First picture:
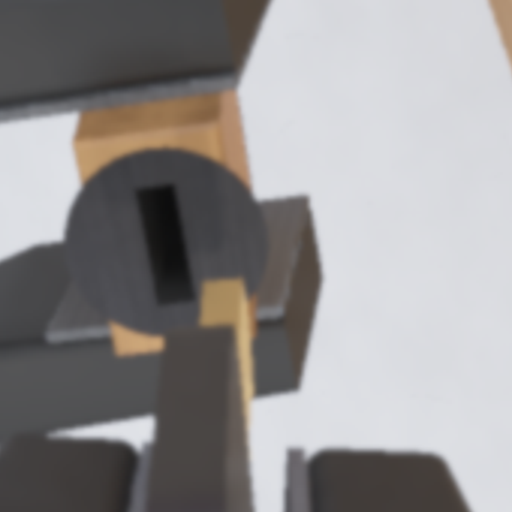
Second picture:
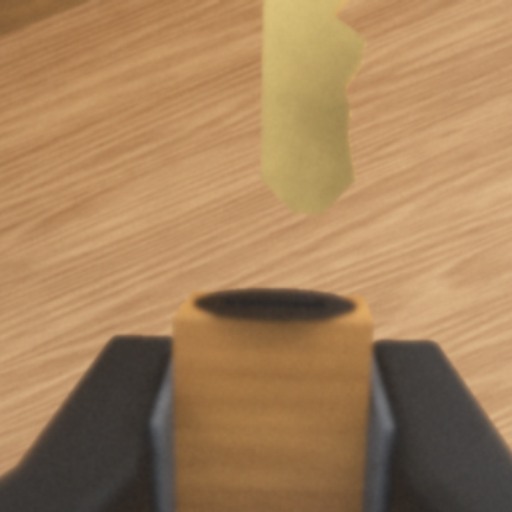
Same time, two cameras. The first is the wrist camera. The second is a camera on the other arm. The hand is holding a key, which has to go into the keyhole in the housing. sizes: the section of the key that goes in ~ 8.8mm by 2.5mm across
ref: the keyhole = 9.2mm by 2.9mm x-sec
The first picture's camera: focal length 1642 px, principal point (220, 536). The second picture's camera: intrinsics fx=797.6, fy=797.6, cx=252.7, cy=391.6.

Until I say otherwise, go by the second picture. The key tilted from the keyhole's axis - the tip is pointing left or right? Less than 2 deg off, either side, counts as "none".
none
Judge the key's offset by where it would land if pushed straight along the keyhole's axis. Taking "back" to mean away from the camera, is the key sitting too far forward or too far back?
too far back
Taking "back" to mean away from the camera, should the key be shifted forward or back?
forward
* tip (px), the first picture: (229, 320)
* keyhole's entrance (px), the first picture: (166, 245)
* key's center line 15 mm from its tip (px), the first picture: (225, 430)
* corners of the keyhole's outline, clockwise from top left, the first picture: (134, 188), (175, 182), (196, 300), (157, 305)
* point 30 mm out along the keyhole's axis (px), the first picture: (138, 463)
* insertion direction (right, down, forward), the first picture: [0.02, -0.56, 0.83]
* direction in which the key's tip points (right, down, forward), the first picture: [0.02, -0.56, 0.83]
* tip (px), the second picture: (309, 212)
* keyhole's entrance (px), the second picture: (275, 303)
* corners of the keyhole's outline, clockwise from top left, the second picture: (225, 299), (326, 302), (326, 308), (222, 305)
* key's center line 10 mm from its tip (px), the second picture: (313, 95)
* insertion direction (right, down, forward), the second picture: [-0.02, 0.95, 0.31]
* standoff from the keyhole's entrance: 8 mm
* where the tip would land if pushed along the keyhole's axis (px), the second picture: (306, 295)
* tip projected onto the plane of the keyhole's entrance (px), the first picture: (231, 272)
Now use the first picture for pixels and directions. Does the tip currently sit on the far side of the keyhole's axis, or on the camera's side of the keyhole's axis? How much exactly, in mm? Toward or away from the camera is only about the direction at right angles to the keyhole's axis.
2 mm to the far side
